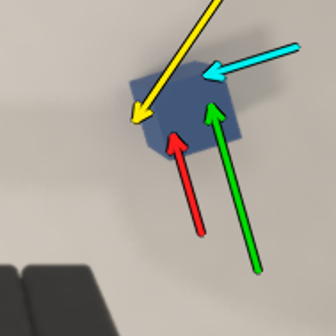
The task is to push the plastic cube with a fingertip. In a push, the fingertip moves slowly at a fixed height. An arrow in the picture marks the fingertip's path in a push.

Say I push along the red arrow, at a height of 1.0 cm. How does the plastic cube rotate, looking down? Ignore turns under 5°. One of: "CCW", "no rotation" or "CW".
CW
